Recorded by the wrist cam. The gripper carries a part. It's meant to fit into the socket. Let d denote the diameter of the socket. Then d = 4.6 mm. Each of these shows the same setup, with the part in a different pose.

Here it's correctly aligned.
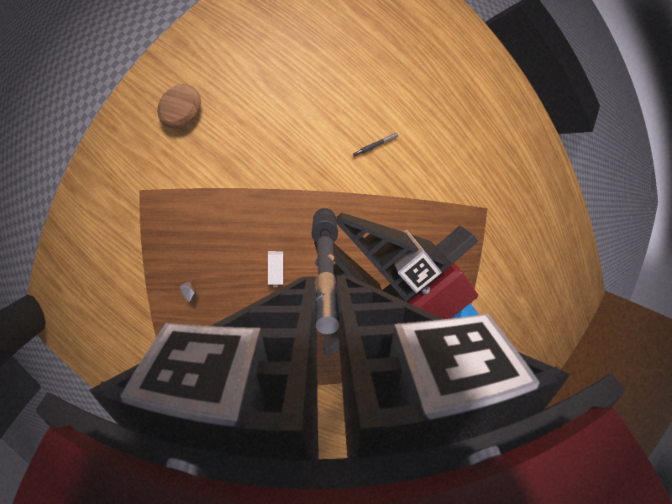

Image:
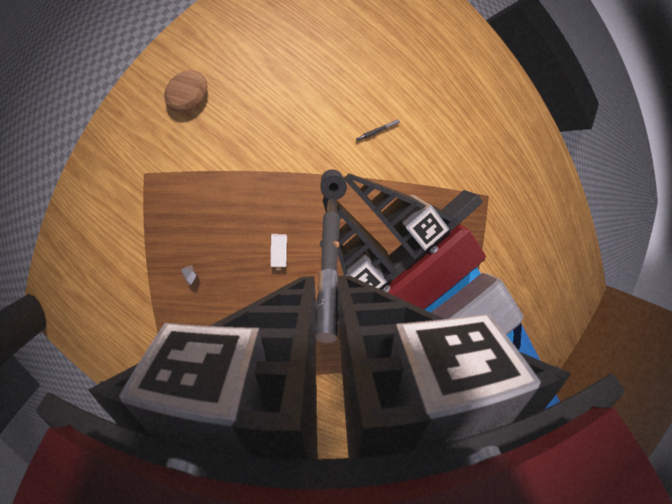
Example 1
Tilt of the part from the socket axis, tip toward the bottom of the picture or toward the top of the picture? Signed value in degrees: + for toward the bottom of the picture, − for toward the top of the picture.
-19
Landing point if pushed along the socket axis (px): (331, 196)
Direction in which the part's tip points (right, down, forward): [0.01, -0.68, 0.73]
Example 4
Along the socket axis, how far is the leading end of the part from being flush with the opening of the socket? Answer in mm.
Can't tell exactly from nearly end-on: probably 2 to 16 mm. A side view would settle it.

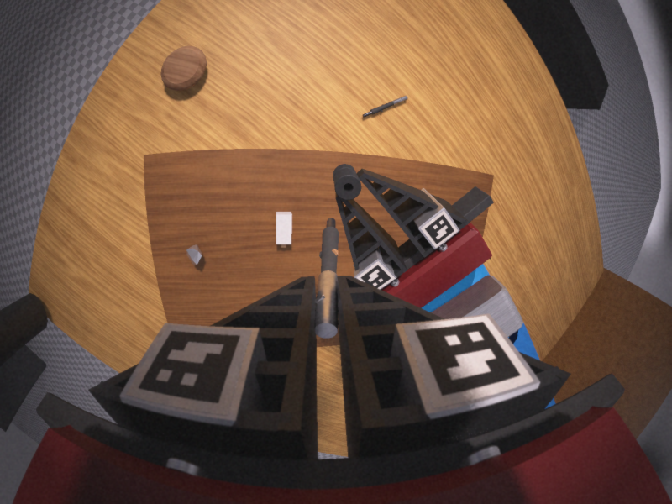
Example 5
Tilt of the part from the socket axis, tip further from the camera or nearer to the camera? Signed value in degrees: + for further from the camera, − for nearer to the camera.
+1
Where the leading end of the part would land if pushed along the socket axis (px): (330, 213)
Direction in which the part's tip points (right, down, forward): [0.00, -0.52, 0.85]
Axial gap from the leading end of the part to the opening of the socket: 8.8 mm

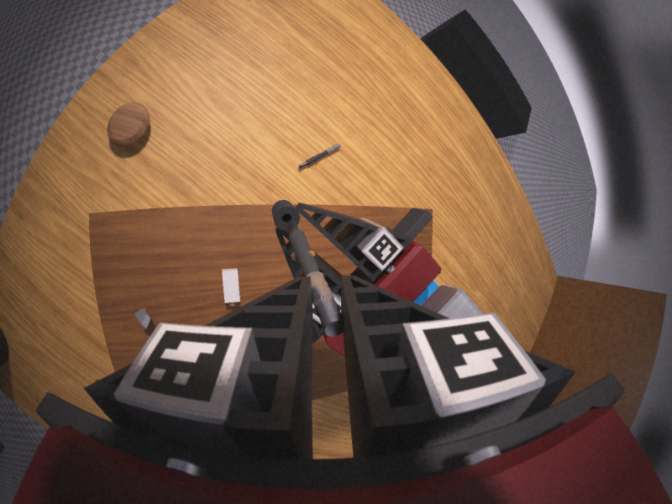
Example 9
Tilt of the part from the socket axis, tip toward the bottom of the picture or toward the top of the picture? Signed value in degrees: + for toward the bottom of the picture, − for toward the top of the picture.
-12
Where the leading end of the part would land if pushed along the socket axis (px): (290, 222)
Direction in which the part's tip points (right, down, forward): [-0.31, -0.49, 0.82]
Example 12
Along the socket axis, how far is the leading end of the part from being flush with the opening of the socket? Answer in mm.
Can't tell exactly from nearly end-on: probably 0 to 10 mm. A side view would settle it.
